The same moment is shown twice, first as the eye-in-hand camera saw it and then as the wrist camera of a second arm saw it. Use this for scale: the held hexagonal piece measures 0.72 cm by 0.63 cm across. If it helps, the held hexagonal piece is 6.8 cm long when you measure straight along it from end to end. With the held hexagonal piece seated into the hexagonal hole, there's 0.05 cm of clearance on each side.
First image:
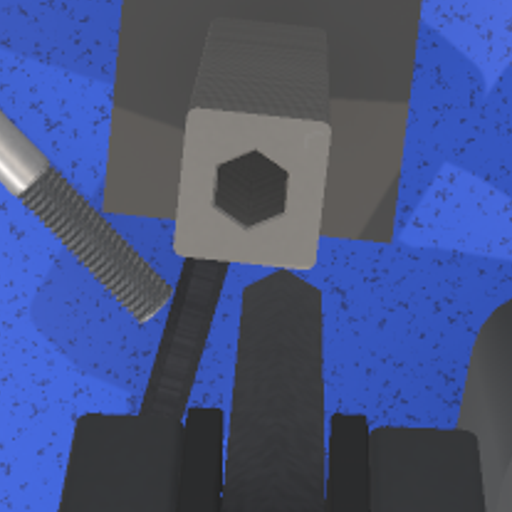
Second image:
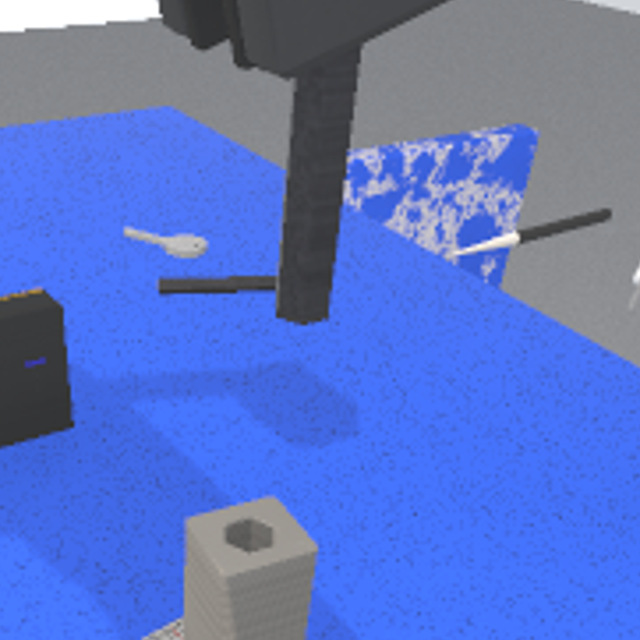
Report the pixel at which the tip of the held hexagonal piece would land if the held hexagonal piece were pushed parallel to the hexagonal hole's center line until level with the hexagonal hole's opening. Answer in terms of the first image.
(287, 166)
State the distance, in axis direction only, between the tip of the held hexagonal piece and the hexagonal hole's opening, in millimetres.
36.3 mm
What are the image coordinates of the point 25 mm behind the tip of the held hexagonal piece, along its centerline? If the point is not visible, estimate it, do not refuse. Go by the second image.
(324, 79)
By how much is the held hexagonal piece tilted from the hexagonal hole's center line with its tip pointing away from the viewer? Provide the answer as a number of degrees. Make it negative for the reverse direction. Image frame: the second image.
0.0
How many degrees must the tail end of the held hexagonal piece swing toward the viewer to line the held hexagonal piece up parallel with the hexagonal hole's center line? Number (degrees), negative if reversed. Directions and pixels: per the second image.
0.0
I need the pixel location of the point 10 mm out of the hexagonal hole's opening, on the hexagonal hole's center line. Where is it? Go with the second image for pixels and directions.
(254, 479)
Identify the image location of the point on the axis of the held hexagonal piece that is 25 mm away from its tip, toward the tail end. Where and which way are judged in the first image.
(275, 466)
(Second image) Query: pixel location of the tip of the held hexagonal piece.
(301, 311)
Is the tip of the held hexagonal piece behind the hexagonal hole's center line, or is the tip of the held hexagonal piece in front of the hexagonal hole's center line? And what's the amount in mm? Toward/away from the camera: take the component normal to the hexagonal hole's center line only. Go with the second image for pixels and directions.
In front, 1.4 mm
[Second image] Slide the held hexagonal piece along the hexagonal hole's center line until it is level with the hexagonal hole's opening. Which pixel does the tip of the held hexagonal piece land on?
(278, 542)
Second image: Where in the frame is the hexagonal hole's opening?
(250, 534)
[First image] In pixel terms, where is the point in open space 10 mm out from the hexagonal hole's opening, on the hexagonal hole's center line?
(248, 224)
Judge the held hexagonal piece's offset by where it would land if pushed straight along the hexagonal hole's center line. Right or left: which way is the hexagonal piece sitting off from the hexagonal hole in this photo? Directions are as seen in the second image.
right
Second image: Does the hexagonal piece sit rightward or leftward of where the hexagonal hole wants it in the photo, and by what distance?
Rightward, 4.2 mm
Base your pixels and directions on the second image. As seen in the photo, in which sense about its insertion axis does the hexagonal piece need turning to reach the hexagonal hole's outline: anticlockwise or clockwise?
clockwise
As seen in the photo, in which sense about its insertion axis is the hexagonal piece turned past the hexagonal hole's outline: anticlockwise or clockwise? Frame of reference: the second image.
anticlockwise
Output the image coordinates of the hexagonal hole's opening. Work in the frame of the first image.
(251, 189)
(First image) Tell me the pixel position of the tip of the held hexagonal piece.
(281, 310)
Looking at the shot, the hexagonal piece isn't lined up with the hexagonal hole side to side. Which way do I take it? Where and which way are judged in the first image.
Left
